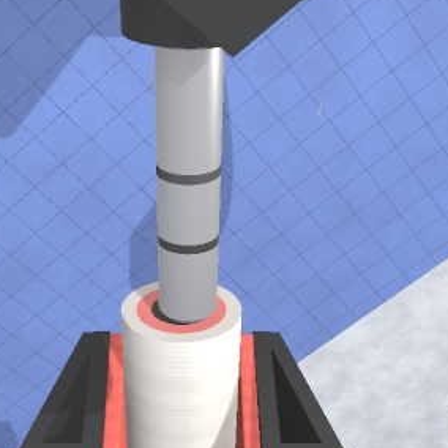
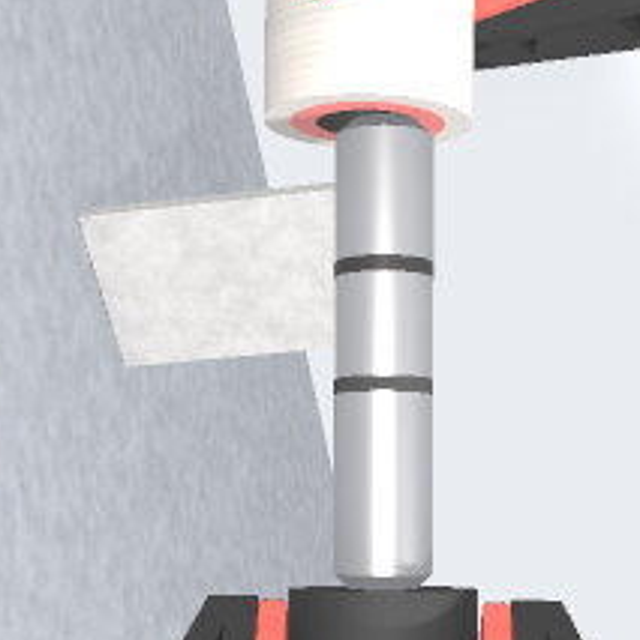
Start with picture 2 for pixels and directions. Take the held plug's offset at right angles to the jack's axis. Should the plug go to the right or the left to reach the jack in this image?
The left
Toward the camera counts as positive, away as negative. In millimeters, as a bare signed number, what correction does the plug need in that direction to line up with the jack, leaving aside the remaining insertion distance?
-0.7
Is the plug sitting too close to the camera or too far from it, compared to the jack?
Too close
